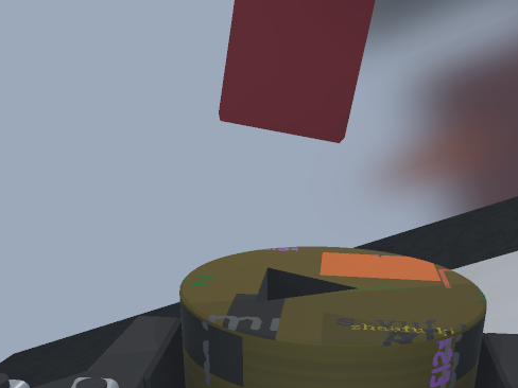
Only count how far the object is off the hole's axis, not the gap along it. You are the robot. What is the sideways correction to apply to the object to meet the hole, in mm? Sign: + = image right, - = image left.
+5 mm
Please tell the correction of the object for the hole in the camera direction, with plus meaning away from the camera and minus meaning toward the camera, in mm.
+14 mm
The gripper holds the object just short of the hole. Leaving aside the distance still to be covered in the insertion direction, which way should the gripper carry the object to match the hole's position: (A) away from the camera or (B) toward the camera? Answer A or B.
A
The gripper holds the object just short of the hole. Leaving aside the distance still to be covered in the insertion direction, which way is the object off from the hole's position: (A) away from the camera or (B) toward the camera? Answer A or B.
B
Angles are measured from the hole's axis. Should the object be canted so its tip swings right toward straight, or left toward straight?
Right
